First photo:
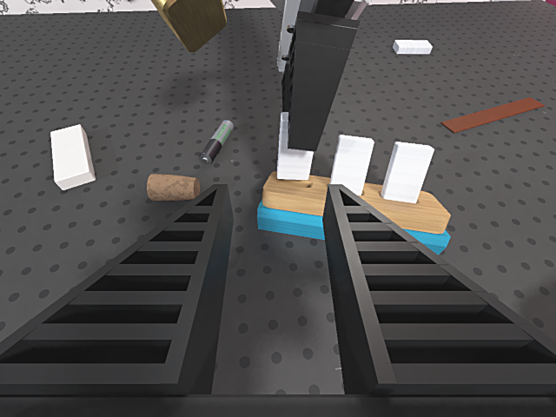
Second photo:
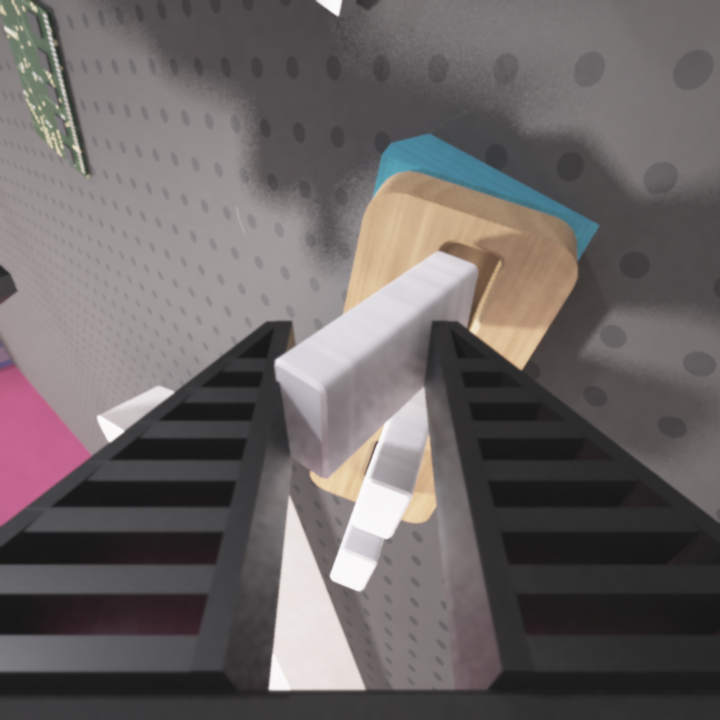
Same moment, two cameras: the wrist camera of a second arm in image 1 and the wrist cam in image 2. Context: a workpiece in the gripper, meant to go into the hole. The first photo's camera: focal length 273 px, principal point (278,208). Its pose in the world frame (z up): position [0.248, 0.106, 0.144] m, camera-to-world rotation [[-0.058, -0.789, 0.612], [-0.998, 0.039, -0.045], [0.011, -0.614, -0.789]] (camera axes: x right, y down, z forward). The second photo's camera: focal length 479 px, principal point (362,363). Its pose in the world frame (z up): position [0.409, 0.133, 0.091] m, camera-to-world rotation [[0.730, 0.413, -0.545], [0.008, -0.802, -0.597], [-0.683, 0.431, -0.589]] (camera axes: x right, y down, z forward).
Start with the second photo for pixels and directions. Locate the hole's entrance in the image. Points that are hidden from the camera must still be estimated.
(457,297)
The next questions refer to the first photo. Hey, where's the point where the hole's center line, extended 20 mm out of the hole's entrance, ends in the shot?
(298,151)
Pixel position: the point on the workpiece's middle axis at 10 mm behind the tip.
(294,162)
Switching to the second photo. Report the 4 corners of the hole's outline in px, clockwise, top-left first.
(447,242), (504,261), (465,344), (417,327)
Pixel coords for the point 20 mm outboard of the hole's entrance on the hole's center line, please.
(438,363)
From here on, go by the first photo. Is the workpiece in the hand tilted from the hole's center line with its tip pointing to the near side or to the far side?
Far side
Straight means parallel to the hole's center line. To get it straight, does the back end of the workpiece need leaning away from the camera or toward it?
Away from the camera
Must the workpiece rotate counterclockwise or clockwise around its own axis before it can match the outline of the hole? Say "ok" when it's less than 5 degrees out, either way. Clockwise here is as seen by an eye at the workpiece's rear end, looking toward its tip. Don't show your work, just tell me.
Clockwise
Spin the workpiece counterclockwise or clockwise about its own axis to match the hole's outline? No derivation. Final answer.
Clockwise
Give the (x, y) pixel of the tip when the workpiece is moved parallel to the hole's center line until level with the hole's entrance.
(291,182)
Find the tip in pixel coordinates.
(292,175)
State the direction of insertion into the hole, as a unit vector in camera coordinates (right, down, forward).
[-0.09, 0.89, 0.44]
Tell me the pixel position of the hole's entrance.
(294,182)
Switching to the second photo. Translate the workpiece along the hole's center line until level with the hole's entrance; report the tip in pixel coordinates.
(454,289)
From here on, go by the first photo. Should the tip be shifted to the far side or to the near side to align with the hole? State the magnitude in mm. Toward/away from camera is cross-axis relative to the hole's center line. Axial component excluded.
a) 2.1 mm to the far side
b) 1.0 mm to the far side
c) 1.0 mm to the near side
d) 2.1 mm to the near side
b
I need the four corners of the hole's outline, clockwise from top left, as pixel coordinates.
(279,177), (311,181), (310,187), (276,182)
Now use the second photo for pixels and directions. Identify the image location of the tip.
(450,303)
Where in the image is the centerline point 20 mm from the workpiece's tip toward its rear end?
(386,355)
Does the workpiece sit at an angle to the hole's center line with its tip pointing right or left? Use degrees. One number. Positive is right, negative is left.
22
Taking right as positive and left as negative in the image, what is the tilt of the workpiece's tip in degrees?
22°
